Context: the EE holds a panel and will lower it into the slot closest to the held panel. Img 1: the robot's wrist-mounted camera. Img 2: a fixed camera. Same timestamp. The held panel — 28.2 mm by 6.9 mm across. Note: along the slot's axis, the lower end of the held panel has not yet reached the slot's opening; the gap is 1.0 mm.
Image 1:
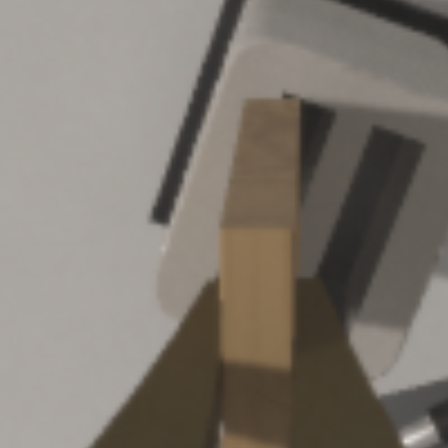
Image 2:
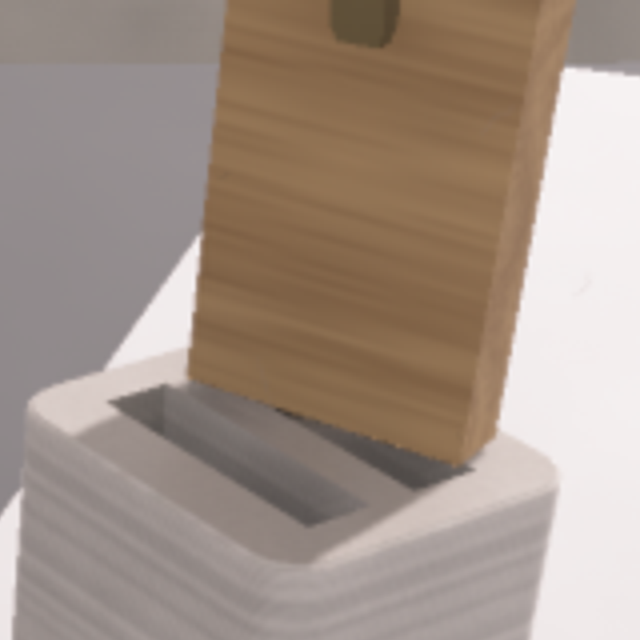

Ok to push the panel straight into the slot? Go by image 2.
Not yet. Turn the panel 20° clockwise, as seen from its rear end. Then slide it straight in.
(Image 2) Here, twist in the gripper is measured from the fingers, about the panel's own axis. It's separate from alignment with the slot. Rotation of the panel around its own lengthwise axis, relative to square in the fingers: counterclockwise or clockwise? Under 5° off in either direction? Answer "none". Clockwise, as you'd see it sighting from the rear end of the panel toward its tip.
none
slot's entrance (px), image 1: (273, 203)
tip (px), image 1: (272, 206)
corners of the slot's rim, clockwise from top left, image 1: (283, 91), (337, 111), (262, 309), (210, 291)
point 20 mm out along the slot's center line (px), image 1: (267, 248)
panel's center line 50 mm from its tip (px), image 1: (260, 336)
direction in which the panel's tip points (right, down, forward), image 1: [0.00, -0.35, 0.94]
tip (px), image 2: (337, 408)
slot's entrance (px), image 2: (337, 418)
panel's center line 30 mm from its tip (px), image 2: (383, 91)
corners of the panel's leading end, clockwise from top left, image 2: (185, 379), (224, 353), (495, 439), (459, 468)
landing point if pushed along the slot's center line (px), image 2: (336, 418)
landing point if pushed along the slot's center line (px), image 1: (272, 204)
